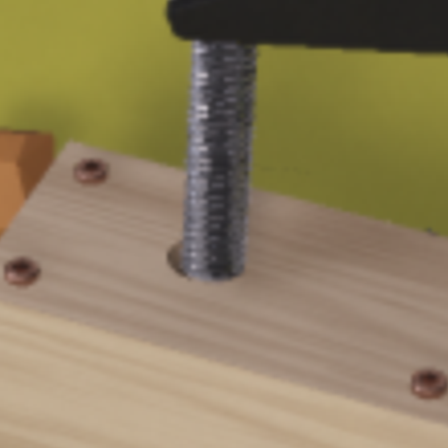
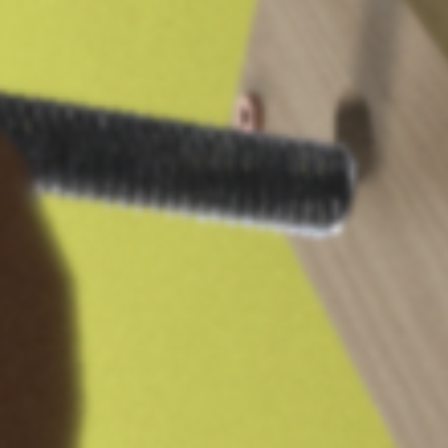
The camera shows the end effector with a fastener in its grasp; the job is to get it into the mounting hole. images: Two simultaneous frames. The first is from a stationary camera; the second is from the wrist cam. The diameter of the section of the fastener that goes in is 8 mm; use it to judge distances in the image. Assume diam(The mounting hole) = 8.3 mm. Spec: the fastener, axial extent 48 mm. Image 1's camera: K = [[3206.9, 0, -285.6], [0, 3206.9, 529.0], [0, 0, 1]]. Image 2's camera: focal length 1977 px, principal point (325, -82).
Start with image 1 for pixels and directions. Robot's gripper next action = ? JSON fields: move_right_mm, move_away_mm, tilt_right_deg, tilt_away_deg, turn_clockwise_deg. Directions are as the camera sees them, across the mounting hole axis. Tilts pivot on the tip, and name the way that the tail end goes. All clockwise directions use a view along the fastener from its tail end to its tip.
{"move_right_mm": -1.6, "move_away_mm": 4.3, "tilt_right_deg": -1, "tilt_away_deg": -12, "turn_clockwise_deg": 0}
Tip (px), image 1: (213, 269)
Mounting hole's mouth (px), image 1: (200, 258)
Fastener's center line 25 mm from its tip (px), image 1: (223, 82)
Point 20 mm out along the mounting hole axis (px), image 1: (205, 129)
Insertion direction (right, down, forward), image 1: [0.08, 0.71, 0.70]
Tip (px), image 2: (337, 190)
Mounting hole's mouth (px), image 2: (353, 135)
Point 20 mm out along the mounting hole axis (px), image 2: (129, 148)
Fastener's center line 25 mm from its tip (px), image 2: (61, 148)
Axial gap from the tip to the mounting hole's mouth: 0.19 cm
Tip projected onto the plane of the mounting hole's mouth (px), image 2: (357, 188)
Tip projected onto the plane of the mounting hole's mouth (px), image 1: (212, 280)
